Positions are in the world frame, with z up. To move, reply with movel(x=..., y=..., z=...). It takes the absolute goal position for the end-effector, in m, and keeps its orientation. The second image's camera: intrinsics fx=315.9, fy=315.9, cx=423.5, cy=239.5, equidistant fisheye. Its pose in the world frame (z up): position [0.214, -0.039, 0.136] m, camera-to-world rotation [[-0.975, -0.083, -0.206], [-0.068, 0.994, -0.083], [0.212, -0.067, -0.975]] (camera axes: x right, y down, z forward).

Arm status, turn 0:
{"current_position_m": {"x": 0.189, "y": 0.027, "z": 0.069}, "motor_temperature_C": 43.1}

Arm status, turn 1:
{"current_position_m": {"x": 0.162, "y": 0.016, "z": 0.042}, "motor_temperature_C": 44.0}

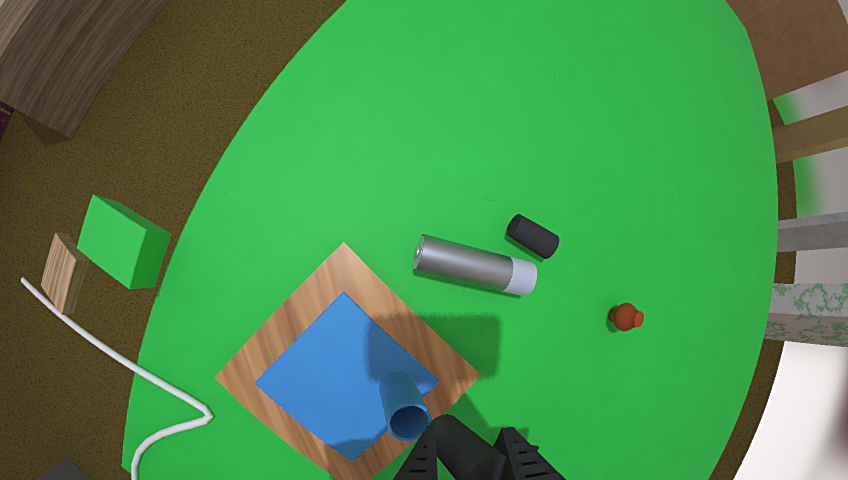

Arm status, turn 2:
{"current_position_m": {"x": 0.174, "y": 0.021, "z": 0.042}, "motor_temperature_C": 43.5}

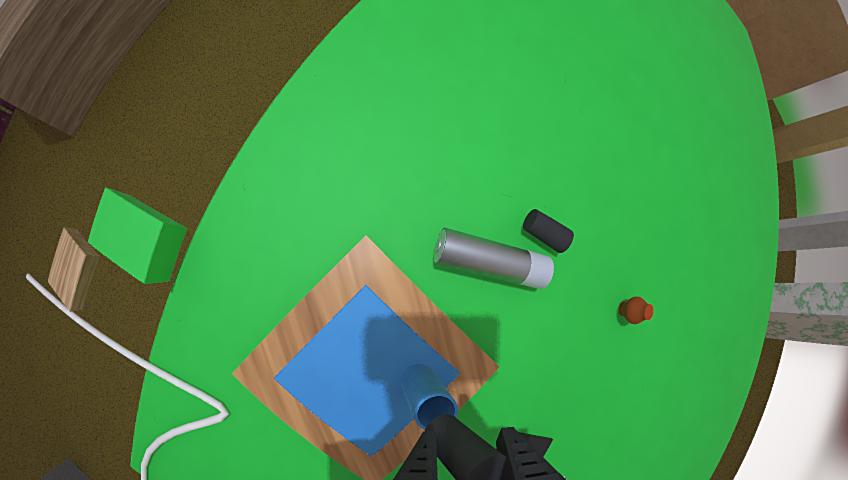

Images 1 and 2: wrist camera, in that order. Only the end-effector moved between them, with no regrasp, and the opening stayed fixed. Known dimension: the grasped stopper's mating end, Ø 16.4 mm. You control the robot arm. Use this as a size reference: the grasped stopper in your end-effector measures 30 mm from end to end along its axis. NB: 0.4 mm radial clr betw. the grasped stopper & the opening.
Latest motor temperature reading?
43.5 C

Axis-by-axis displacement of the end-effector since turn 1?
{"x": 0.012, "y": 0.005, "z": 0.000}

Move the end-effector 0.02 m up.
movel(x=0.174, y=0.021, z=0.062)
